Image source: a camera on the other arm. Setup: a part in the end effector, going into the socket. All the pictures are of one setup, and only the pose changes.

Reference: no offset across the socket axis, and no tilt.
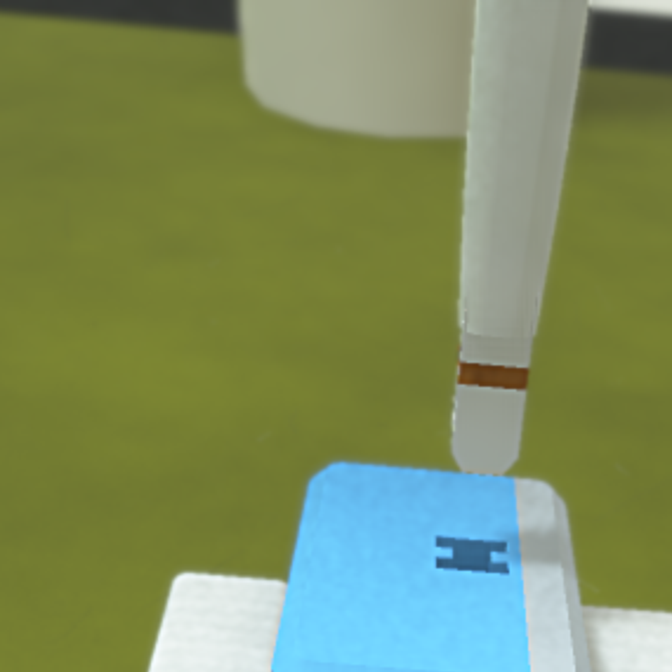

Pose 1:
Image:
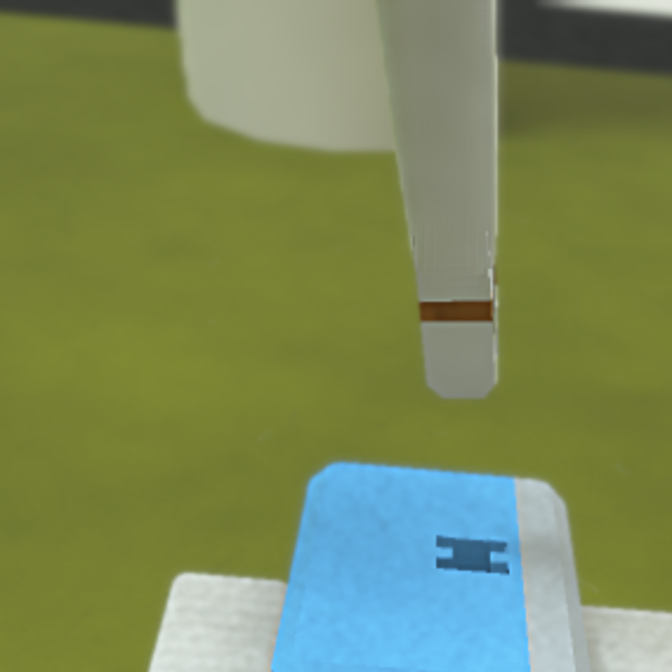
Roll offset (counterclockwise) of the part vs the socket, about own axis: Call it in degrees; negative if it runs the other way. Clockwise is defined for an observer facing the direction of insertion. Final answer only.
-4
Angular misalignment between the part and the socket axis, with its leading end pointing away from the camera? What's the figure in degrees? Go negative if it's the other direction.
+17
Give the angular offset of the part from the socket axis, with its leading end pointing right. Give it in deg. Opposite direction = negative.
+8
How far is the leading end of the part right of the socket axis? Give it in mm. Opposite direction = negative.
-2
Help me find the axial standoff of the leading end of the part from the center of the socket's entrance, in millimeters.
12 mm

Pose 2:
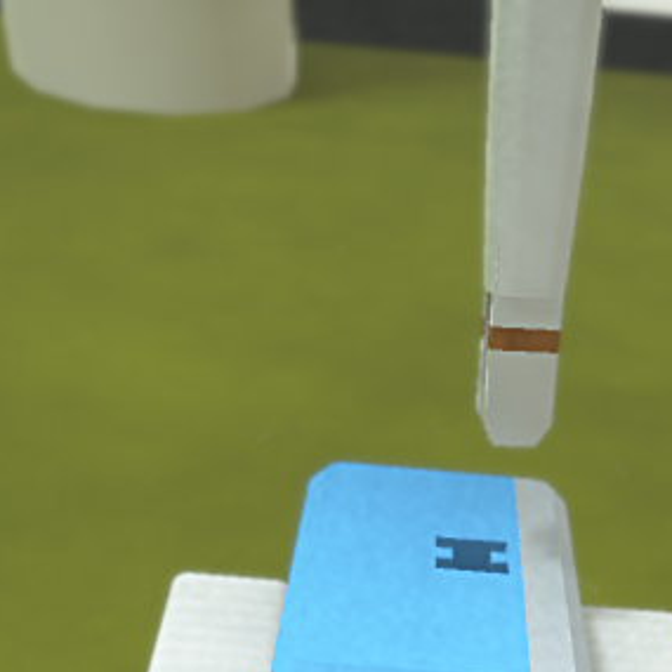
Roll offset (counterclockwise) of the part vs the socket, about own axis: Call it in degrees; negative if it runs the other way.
+6
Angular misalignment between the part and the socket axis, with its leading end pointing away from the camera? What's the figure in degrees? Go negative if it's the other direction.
-8
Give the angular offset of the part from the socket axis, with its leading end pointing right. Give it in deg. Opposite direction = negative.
+2
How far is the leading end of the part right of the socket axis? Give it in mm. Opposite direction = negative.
+2
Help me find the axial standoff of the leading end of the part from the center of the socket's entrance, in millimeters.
8 mm

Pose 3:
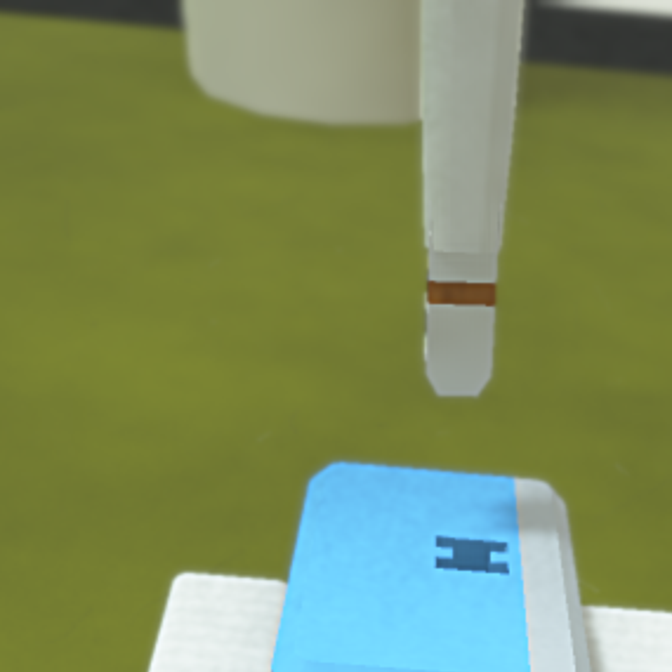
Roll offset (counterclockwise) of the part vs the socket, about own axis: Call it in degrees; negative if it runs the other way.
+2
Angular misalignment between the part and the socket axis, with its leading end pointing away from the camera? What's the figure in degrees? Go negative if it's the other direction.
-3
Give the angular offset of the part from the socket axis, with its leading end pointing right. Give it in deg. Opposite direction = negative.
+3
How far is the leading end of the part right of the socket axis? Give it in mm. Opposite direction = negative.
-2
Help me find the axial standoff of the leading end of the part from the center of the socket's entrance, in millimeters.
10 mm

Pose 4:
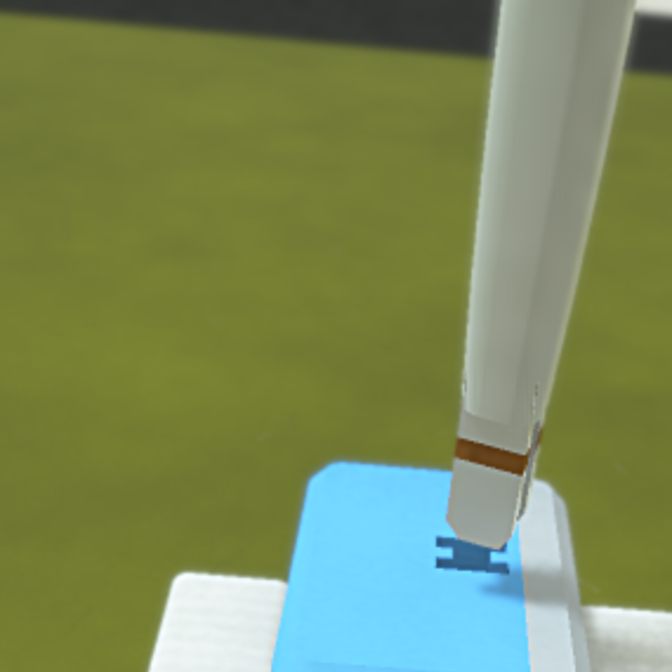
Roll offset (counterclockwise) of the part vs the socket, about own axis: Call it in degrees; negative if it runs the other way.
-17
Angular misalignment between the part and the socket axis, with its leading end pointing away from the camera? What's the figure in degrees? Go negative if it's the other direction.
+8
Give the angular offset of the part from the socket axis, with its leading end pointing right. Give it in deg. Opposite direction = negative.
-2
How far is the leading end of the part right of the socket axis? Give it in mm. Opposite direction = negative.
+1
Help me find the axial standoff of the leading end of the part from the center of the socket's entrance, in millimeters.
4 mm

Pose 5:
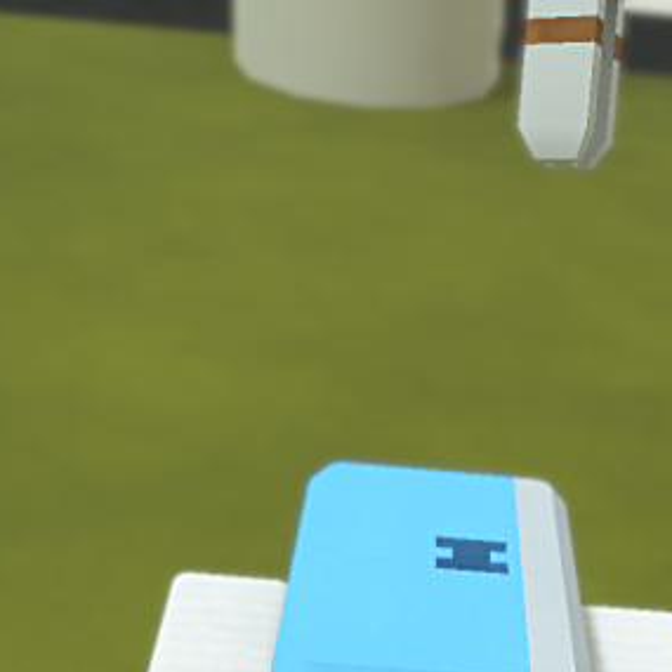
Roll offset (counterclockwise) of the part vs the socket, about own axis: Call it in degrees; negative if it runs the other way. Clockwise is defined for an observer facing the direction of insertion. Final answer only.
-28
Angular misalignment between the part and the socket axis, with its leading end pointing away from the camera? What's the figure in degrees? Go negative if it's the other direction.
-24
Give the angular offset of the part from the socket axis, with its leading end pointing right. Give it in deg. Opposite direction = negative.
+2
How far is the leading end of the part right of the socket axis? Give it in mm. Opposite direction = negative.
+3
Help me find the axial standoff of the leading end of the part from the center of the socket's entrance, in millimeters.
26 mm

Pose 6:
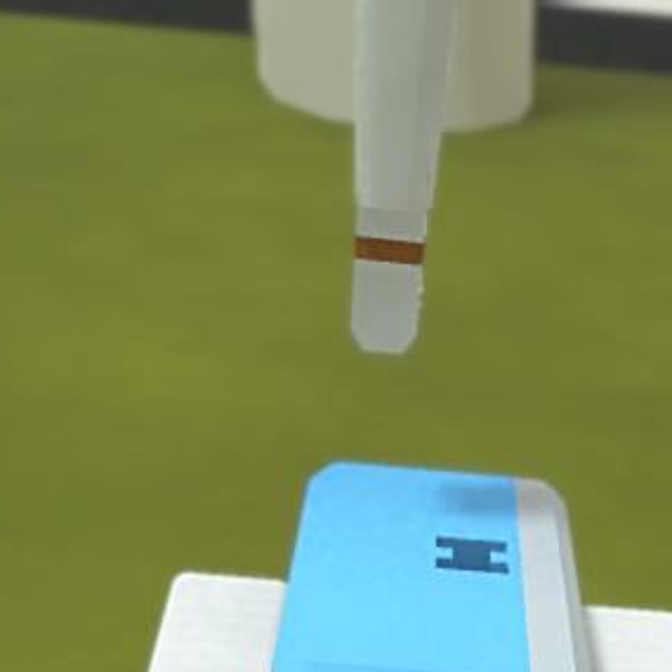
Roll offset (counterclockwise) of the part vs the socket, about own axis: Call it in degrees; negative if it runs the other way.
-2
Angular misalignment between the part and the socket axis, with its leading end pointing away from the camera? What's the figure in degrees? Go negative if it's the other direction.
0
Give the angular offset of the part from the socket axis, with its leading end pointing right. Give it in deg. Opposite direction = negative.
0
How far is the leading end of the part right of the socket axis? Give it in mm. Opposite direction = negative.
-7
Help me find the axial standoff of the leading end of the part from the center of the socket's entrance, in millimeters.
12 mm

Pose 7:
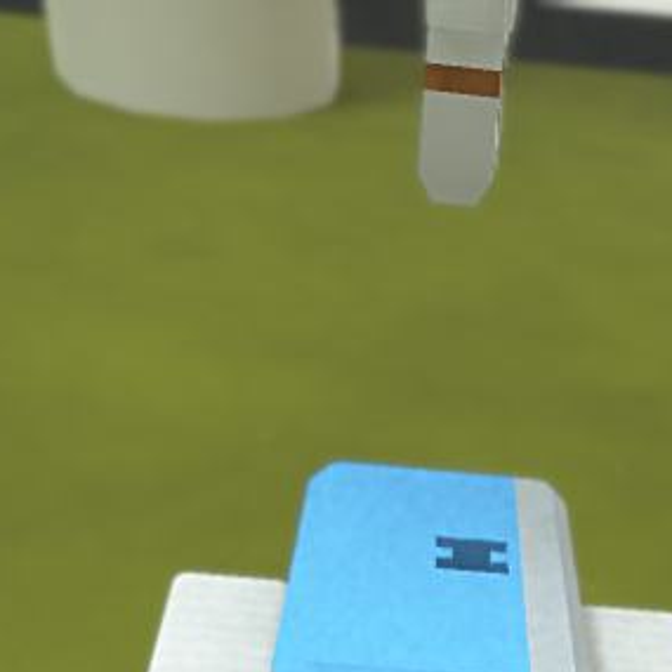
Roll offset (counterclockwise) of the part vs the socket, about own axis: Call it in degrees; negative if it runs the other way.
-6
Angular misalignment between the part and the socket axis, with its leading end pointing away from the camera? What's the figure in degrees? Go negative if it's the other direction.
-2
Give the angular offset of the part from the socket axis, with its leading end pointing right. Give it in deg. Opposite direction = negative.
+1
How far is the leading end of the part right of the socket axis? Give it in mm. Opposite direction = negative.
-3
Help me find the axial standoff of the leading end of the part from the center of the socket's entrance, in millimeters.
24 mm
